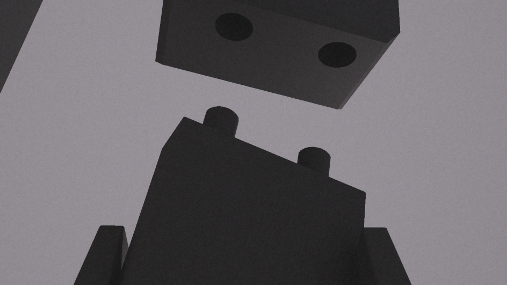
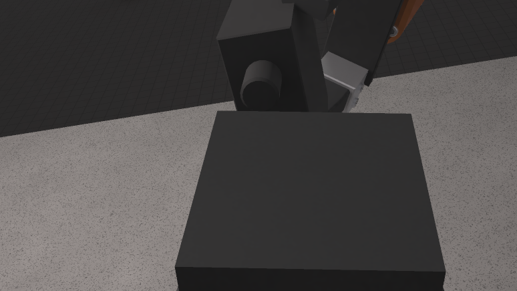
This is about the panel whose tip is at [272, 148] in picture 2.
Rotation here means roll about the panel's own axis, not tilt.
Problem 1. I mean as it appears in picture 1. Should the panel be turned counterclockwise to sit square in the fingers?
Yes
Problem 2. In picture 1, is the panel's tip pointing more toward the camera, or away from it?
Away
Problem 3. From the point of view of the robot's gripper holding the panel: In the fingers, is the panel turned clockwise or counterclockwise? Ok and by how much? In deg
25 degrees clockwise
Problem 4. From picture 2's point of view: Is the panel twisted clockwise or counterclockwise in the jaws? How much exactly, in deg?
25 degrees counterclockwise
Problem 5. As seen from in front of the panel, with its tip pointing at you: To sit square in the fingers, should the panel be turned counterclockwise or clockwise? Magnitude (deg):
25 degrees clockwise
